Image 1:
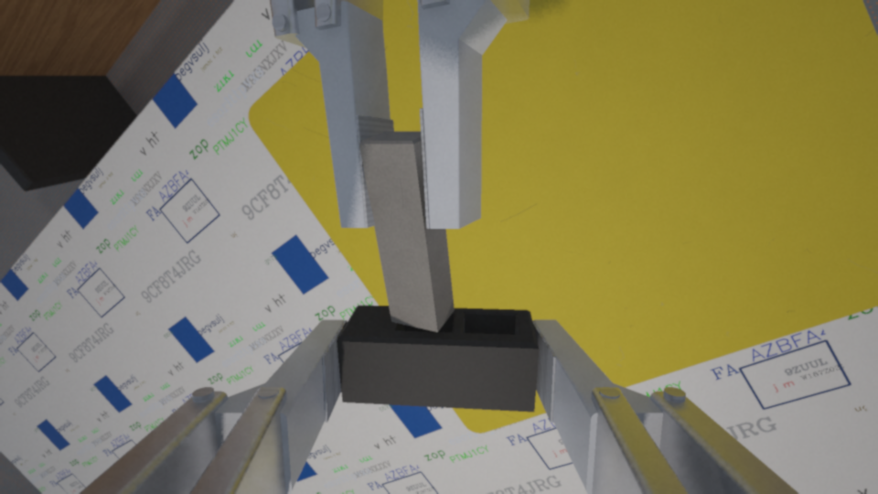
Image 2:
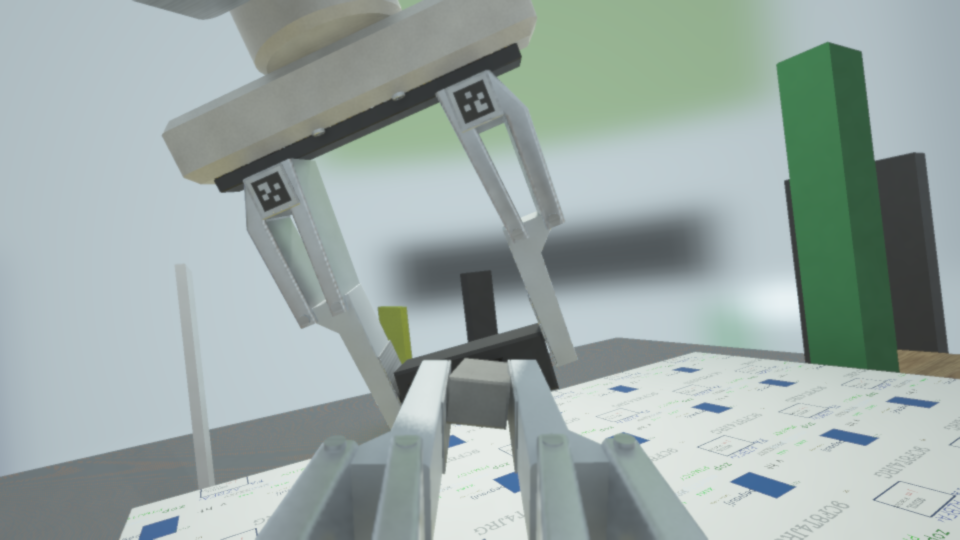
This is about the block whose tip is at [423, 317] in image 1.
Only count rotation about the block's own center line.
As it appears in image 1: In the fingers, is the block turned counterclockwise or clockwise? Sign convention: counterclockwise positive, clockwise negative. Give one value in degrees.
-6
